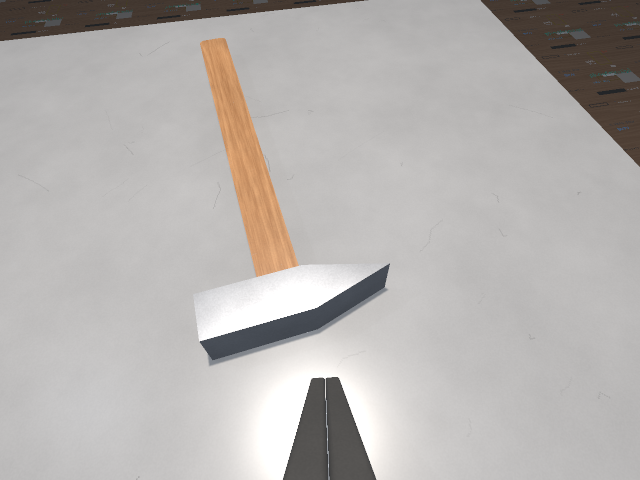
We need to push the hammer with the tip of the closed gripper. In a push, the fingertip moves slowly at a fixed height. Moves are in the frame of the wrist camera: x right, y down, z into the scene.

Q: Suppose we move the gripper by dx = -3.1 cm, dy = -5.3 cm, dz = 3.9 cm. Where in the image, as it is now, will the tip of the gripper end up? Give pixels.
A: [261, 249]

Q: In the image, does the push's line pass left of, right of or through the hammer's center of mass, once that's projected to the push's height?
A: Through it

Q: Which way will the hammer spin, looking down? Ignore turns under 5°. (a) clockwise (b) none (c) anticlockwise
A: b

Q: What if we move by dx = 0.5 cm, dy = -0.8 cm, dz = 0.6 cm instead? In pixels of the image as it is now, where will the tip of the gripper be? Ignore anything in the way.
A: [337, 360]
